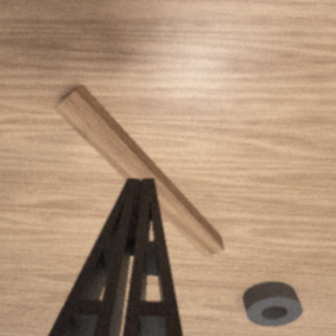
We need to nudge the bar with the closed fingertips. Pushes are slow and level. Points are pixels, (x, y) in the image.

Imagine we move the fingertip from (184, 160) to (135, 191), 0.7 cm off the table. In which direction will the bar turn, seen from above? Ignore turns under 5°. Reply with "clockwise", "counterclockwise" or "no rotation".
counterclockwise
